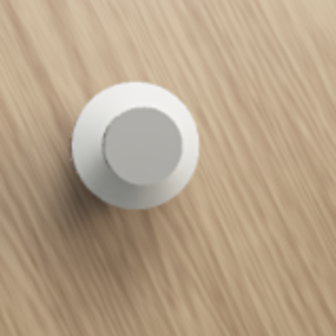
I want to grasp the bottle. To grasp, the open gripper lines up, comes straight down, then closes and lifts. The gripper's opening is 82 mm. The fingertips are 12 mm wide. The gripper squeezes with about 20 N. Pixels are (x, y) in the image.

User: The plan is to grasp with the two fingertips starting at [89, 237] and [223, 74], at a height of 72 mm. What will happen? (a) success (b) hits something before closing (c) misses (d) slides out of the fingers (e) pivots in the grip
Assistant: a
